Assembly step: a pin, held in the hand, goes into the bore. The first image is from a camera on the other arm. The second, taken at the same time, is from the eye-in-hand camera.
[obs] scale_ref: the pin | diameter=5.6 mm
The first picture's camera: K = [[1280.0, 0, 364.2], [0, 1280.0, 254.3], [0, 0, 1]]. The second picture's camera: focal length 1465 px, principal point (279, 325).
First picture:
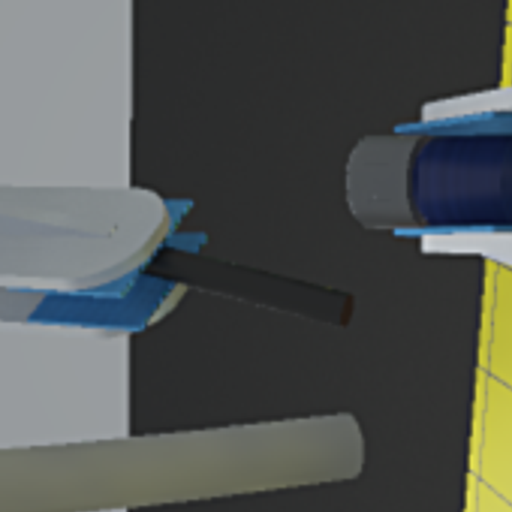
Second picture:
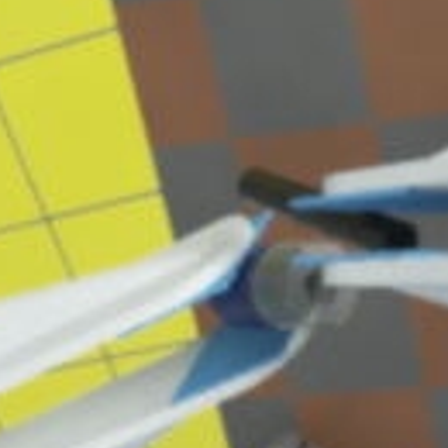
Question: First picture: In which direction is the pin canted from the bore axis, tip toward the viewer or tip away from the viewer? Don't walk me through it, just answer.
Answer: away

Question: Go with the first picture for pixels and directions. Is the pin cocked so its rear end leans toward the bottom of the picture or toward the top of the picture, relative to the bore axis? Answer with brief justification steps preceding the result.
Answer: Tip at (347, 311)
30 mm back along its center line: (180, 266)
If it were straight, that would be at (191, 302)
The difference has a component of 36.9 px toward the top of the picture
At about 6.0 px/mm, that's 36.9 / 6.0 = 6.1 mm
Its rear end leans asin(6.1 / 30) = 12° that way, so its tip points toward the bottom of the picture
So: up

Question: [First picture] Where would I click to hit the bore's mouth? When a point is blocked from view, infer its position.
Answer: (367, 182)

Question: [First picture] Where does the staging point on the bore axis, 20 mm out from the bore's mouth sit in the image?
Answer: (260, 182)

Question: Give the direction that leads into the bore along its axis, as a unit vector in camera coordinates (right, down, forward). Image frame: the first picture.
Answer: [0.88, 0.03, -0.47]

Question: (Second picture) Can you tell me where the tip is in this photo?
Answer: (253, 185)

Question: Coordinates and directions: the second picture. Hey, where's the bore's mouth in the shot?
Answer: (322, 284)

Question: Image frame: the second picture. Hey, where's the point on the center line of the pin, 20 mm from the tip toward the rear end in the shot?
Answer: (324, 212)

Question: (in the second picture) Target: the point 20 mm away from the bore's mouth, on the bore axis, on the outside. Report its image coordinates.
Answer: (396, 282)

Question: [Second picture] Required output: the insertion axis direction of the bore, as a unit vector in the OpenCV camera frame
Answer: [-0.51, -0.01, 0.86]

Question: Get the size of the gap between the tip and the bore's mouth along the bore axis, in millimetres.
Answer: 2.6

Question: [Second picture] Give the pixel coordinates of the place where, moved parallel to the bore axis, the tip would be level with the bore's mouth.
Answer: (245, 187)

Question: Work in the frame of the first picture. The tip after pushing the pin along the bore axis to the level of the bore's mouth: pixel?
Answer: (361, 311)
